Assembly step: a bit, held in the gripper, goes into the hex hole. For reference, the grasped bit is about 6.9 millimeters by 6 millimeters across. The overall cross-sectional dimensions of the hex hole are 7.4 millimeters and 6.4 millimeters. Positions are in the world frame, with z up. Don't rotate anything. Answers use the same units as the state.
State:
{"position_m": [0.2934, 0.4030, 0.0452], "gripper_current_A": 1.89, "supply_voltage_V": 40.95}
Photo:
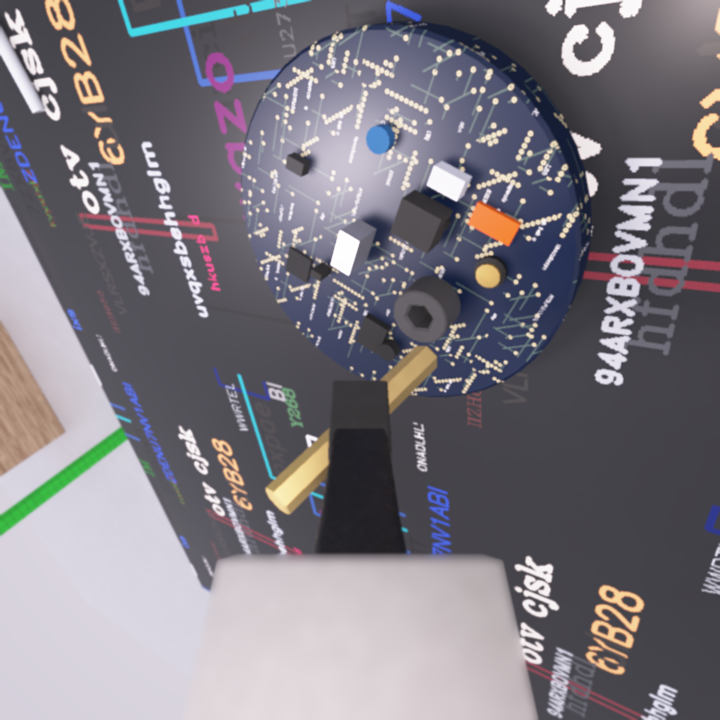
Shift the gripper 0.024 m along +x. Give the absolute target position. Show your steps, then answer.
Now at [0.2934, 0.4030, 0.0452]
Move by [0.0240, 0.0000, 0.0000]
x: 0.2934 + 0.0240 = 0.3174
y: 0.4030 + 0.0000 = 0.4030
z: 0.0452 + 0.0000 = 0.0452
=> [0.3174, 0.4030, 0.0452]
